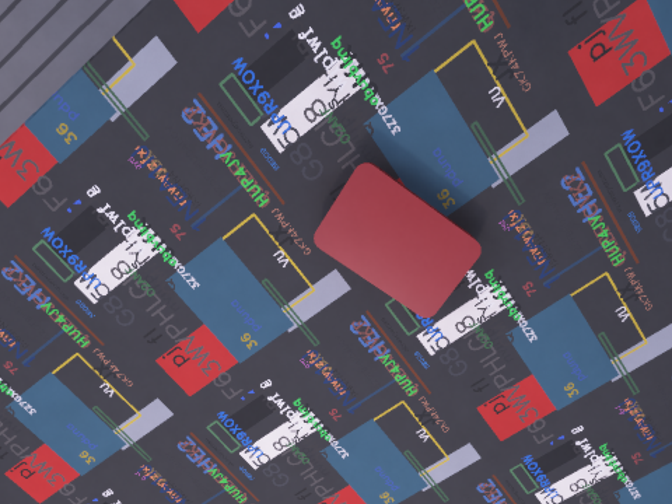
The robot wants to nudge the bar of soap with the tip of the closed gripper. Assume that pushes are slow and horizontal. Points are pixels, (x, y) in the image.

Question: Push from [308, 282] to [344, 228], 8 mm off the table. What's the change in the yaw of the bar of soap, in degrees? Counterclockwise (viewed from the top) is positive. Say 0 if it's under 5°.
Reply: -20

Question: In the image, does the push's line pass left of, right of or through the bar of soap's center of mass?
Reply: Left of it

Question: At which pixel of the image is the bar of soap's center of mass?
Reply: [397, 241]

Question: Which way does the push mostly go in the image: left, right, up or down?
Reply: up
